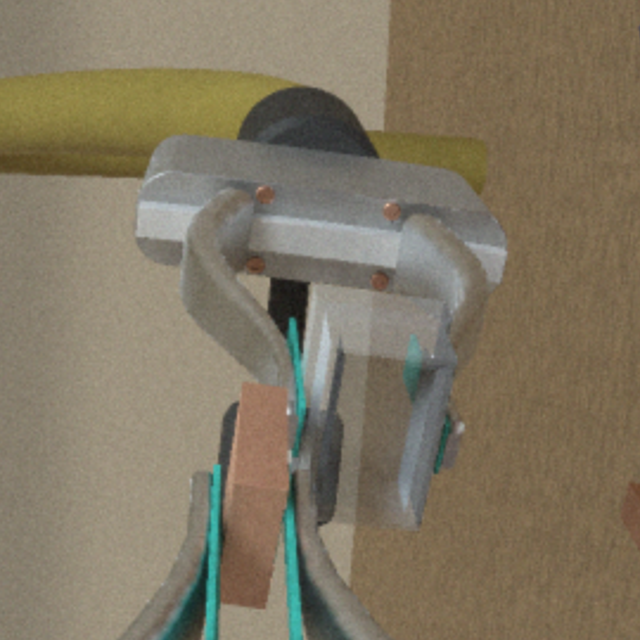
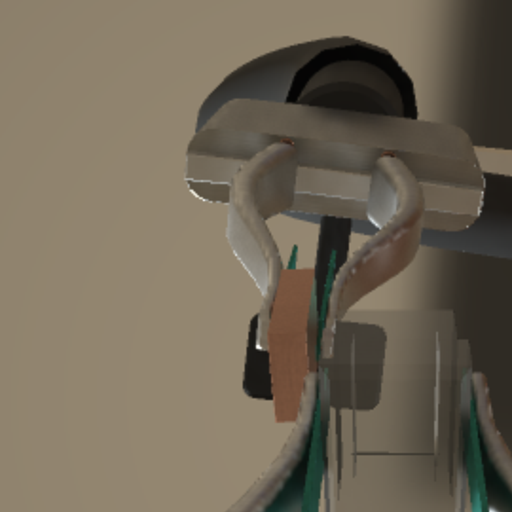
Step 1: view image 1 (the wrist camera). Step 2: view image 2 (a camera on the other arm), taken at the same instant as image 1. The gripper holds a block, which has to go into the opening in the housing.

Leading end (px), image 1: [256, 438]
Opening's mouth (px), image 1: [377, 442]
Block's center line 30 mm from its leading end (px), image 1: [251, 531]
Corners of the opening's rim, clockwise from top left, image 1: [346, 362], [437, 374], [406, 517], [320, 507]
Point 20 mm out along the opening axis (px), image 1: [391, 502]
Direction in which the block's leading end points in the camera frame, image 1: [0.06, -0.49, 0.87]
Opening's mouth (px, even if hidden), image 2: [395, 388]
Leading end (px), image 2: [290, 379]
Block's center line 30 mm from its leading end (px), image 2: [299, 316]
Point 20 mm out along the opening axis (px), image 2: [395, 341]
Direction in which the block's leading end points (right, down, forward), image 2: [0.04, 0.47, -0.88]
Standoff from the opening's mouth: 2.2 mm
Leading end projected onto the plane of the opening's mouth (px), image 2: [288, 384]
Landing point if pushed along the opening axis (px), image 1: [256, 432]

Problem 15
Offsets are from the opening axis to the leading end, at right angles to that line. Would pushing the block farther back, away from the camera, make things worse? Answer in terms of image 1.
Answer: No

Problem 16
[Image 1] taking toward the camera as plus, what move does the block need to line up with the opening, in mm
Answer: -4.6 mm

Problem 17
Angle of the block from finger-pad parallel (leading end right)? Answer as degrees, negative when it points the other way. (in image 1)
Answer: 2

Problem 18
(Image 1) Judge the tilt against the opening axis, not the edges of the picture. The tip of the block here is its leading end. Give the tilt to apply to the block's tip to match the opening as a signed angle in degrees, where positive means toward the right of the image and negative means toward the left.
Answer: -2°

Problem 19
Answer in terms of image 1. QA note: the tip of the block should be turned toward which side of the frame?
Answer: Left

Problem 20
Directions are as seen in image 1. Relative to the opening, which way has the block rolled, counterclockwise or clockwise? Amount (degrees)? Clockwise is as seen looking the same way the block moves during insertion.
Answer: Clockwise, 1 degree

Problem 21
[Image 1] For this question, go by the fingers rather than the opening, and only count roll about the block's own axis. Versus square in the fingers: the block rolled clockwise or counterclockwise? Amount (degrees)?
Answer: Clockwise, 9 degrees
